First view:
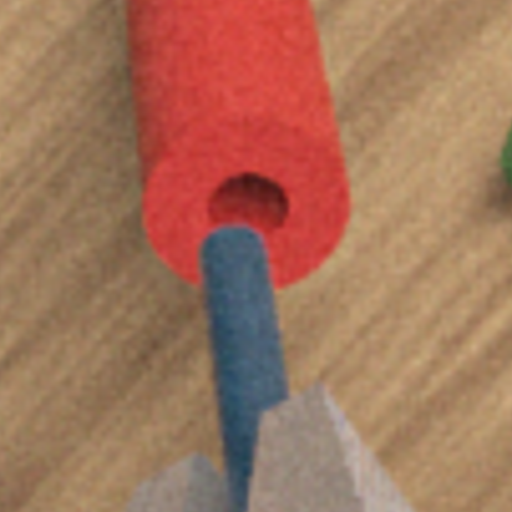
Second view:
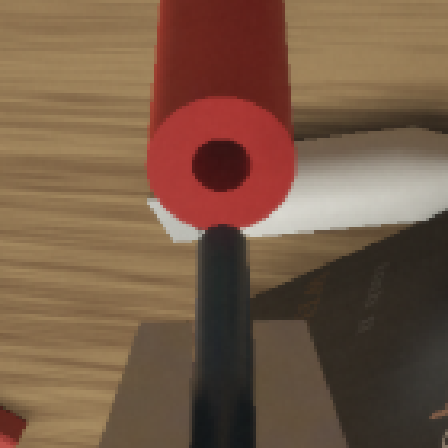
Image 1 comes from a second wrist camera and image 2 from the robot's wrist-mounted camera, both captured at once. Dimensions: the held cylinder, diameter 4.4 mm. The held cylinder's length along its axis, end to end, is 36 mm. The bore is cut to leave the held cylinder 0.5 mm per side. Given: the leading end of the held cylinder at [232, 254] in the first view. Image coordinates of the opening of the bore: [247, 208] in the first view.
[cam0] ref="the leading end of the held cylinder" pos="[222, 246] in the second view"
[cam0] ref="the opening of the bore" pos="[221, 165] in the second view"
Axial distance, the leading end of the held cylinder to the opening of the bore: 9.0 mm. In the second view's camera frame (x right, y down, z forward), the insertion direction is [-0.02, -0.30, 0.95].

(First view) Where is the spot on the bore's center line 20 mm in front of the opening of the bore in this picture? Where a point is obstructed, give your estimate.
[274, 388]
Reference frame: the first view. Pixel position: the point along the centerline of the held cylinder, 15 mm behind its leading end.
[252, 396]
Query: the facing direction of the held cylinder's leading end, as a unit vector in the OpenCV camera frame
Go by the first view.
[-0.09, -0.58, 0.81]
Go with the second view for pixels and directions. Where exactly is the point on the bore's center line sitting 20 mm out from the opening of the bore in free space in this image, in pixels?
[221, 287]
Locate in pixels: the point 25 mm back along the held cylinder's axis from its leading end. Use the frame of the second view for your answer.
[222, 427]
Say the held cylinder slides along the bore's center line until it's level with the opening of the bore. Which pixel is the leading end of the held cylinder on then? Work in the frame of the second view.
[222, 194]
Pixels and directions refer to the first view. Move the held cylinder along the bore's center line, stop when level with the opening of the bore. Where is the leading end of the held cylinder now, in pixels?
[221, 177]
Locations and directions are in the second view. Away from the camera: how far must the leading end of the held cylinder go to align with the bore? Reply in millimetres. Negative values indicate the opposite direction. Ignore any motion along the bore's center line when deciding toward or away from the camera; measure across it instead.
-3
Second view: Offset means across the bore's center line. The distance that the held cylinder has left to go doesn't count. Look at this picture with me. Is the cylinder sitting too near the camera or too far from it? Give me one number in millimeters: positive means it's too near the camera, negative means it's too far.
-3 mm
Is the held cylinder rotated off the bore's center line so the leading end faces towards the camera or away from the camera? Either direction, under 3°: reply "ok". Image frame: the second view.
ok
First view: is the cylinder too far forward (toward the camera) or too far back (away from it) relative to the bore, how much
too far forward, 3 mm
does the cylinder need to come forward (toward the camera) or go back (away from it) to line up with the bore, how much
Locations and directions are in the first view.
back, 3 mm
